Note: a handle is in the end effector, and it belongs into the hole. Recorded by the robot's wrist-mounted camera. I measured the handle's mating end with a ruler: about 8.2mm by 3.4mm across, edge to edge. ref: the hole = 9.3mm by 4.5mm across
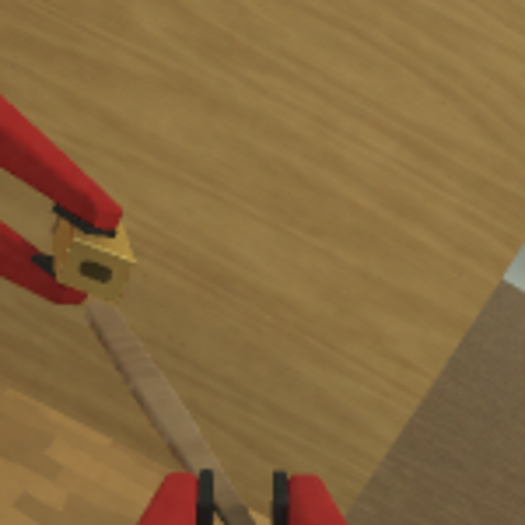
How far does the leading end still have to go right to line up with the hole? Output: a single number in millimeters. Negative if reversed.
1.4
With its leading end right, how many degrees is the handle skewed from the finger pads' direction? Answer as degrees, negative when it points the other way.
-22.6
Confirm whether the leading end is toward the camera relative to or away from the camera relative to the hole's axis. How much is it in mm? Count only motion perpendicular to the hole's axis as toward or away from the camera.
Away, 2.5 mm
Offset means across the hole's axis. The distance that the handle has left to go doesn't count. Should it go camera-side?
Yes.
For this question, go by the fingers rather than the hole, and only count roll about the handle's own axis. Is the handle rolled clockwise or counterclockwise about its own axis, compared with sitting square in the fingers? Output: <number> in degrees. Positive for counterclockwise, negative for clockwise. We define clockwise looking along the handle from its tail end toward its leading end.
-2.4
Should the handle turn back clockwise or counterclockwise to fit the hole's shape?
clockwise
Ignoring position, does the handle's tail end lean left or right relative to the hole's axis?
Right
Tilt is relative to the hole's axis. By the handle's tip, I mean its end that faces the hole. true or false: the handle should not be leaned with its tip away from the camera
false
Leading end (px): x=96, y=307
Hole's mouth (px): x=95, y=271
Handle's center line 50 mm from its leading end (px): x=163, y=408
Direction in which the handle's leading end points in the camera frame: [-0.38, -0.52, 0.77]
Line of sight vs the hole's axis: 18.2 degrees
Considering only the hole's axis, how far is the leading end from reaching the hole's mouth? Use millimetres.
Unclear from this far: probably 0 to 26 mm. A closer look would help.
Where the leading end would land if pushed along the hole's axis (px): x=91, y=281
